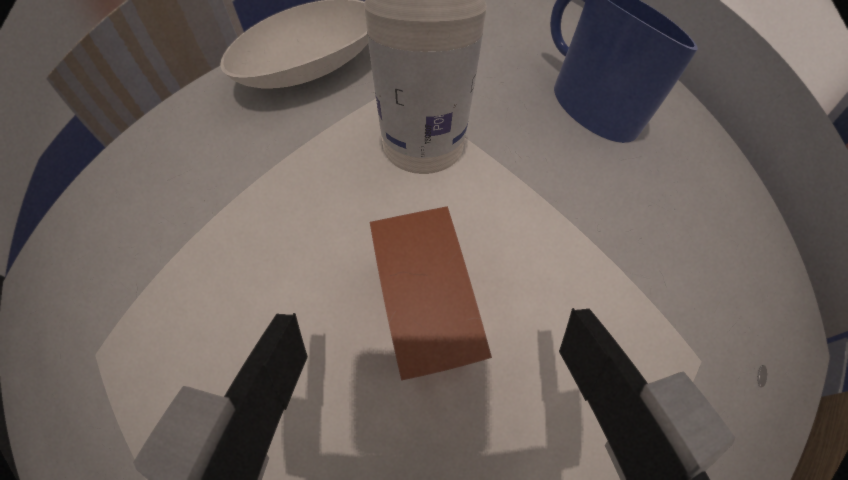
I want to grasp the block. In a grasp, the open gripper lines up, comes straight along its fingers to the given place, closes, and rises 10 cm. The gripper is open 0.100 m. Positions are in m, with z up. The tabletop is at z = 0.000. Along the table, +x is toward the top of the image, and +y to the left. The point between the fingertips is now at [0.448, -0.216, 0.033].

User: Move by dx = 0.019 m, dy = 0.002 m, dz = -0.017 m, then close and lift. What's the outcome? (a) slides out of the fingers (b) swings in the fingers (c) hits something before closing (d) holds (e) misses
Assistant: d
